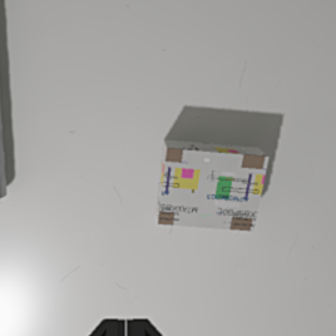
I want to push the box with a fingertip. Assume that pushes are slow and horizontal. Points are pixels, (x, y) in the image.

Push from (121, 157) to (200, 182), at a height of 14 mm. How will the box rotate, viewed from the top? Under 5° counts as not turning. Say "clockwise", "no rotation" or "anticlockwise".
no rotation
